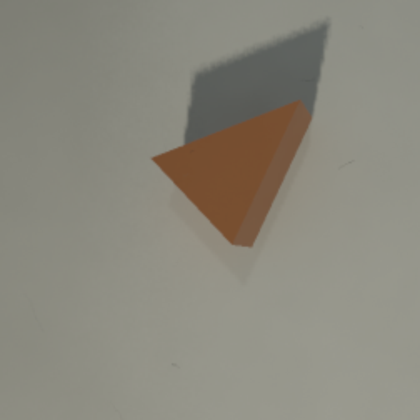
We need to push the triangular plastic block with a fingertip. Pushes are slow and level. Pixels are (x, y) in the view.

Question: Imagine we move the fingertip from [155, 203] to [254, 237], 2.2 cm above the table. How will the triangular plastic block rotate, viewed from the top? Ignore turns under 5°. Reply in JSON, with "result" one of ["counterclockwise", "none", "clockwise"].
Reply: {"result": "counterclockwise"}
